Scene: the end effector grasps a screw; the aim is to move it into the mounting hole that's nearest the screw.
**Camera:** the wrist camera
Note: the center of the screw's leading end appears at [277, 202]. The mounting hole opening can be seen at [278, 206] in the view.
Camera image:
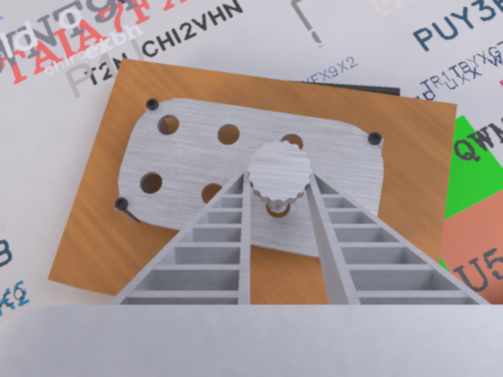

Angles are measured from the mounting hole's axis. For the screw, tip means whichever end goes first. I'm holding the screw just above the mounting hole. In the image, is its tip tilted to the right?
No
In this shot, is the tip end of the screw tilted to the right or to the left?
It's tilted to the left.
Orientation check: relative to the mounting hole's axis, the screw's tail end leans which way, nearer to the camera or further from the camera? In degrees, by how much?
4° nearer
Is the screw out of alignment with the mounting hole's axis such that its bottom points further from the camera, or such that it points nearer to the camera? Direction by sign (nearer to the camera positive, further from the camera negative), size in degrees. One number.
-4
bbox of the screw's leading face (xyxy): [267, 193, 287, 212]
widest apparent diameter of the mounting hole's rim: 24 px
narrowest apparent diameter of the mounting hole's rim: 23 px
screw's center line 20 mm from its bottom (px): [278, 189]
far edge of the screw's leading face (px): [275, 193]
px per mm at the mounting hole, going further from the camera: 2.5
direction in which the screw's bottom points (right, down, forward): [0.04, 0.26, 0.96]
